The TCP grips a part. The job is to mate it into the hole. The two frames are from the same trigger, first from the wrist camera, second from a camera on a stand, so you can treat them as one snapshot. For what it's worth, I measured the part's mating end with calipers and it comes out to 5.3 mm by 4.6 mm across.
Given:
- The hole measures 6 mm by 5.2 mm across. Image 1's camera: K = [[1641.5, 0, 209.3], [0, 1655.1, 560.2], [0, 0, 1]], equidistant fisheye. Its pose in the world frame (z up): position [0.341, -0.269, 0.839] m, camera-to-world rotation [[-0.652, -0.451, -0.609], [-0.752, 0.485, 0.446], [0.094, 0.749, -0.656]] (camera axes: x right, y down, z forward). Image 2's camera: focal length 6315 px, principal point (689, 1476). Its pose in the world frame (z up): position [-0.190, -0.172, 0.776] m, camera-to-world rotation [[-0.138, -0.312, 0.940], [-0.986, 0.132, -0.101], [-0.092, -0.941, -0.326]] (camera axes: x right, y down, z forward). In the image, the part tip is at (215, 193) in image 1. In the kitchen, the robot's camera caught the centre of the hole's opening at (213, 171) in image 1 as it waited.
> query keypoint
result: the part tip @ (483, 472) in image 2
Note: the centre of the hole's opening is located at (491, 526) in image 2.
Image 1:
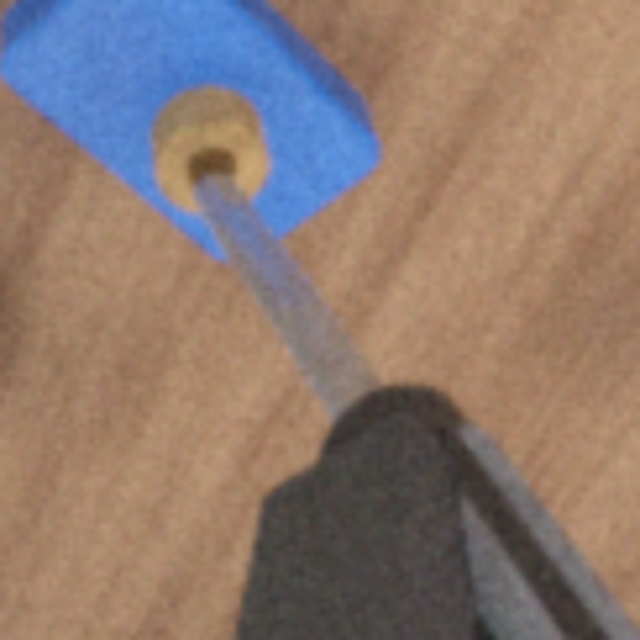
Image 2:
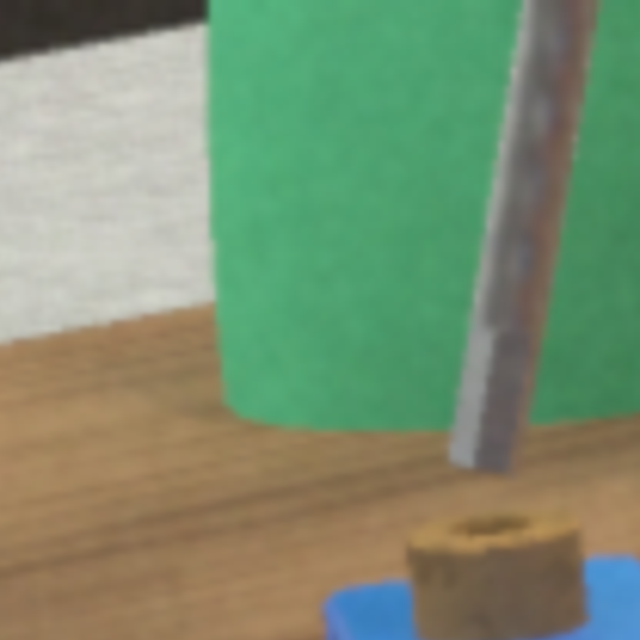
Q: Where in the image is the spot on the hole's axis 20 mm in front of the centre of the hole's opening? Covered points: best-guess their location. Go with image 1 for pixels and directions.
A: (232, 288)

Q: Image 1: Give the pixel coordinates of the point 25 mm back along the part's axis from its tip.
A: (283, 292)

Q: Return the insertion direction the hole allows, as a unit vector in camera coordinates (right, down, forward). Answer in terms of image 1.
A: [-0.09, -0.75, 0.66]

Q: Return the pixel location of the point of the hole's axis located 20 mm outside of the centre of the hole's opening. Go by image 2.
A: (462, 243)

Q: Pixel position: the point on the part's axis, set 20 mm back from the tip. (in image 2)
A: (530, 187)

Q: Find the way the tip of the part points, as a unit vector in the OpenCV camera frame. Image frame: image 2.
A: [-0.17, 0.96, 0.22]

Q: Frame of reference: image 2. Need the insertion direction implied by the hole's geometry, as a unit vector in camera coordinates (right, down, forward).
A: [0.09, 0.94, 0.33]

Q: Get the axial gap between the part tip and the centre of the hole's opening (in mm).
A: 4

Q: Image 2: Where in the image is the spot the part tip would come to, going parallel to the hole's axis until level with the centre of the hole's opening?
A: (488, 527)

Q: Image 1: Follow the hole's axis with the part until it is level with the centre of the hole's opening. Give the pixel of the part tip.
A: (211, 172)

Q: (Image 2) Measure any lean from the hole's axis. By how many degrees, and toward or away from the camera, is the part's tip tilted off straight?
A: 6 degrees, toward the camera.

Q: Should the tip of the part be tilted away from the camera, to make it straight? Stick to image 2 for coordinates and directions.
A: Yes

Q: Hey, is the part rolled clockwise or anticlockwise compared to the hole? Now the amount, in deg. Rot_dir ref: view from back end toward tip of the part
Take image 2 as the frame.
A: Unclear from this view: somewhere between 9 degrees clockwise and 21 degrees anticlockwise. A closer look or another angle would help.

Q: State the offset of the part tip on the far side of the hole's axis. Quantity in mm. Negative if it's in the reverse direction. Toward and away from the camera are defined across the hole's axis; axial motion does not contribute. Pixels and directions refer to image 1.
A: 0

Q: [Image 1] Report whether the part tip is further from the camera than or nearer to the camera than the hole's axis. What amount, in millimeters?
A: 0 mm
